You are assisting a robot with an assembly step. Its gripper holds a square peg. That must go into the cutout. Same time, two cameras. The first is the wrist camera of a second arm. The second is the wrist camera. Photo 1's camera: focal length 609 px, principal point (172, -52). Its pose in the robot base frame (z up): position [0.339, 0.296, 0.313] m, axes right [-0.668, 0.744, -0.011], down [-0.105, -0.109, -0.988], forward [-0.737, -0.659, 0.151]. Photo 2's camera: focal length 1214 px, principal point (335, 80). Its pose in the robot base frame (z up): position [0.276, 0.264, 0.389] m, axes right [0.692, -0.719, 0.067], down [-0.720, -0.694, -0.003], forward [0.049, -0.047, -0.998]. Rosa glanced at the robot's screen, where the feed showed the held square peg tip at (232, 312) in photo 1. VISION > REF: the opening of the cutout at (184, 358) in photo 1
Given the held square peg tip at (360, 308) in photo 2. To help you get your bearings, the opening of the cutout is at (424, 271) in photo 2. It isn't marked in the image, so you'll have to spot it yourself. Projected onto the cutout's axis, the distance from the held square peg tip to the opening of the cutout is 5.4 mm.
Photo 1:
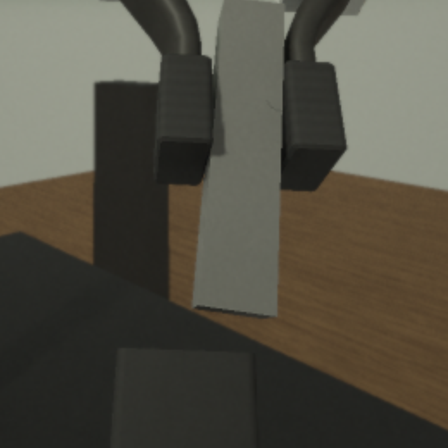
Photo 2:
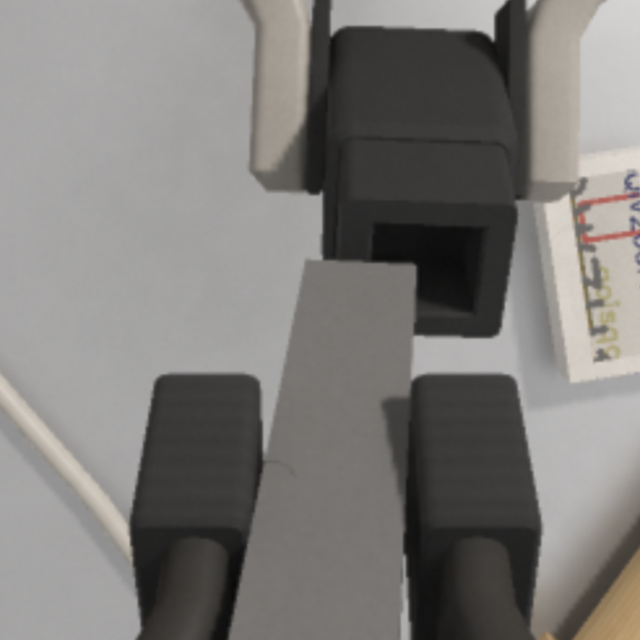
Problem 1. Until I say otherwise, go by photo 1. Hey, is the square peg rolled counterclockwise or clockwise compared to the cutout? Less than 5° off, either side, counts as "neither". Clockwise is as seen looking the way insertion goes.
neither
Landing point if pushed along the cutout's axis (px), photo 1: (233, 360)
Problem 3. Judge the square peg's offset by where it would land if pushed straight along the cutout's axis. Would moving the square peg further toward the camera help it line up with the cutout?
Yes
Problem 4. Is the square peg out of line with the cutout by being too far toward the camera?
No
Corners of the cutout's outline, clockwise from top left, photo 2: (373, 225), (484, 229), (472, 314), (366, 310)
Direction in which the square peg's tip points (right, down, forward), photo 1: [-0.12, 0.83, -0.54]
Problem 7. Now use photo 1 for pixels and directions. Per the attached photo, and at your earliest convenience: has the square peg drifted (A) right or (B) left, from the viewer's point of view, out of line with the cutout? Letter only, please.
A
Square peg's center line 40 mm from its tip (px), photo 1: (248, 41)
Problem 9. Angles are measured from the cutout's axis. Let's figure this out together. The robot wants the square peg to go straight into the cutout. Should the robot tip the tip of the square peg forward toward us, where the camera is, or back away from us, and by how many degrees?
Forward toward us, 6 degrees.
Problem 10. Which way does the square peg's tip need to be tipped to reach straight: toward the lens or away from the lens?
Toward the lens, by 6°.
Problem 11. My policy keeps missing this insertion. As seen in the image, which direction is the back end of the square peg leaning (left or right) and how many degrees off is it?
Right, 6 degrees
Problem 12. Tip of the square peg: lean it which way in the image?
Right
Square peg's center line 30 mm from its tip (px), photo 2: (331, 552)
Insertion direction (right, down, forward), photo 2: [0.00, -0.50, 0.86]
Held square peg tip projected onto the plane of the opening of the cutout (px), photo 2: (359, 271)
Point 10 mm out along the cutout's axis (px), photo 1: (185, 272)
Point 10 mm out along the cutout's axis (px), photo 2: (431, 342)
